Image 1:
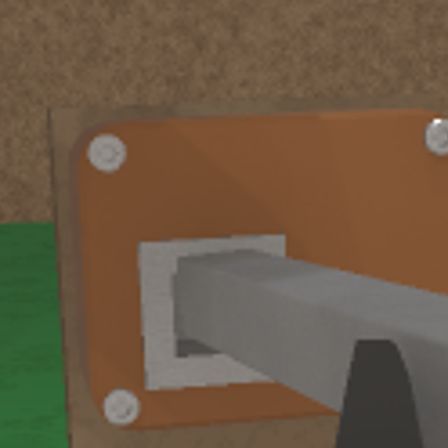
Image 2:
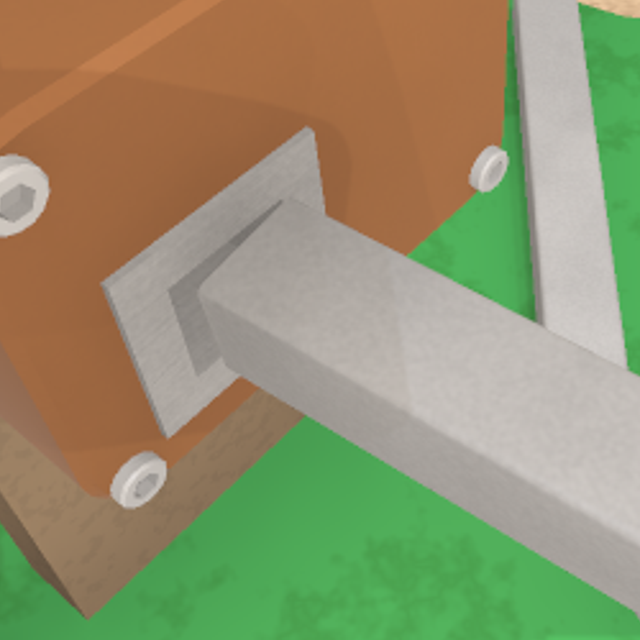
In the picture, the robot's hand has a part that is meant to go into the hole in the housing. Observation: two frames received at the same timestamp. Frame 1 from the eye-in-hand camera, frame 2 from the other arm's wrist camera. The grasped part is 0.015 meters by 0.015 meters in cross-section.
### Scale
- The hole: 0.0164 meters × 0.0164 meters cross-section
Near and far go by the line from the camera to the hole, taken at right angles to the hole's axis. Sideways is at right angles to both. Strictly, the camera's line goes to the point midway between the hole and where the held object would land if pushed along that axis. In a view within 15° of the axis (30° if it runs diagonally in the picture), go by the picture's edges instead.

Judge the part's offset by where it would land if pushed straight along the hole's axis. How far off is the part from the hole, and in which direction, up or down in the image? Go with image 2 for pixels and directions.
1.8 mm up

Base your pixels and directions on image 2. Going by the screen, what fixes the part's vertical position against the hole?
Bring it lower

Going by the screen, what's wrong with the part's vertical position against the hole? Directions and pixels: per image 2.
It's high

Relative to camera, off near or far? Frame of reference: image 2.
Near

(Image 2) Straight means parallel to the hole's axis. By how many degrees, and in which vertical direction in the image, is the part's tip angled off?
5° down
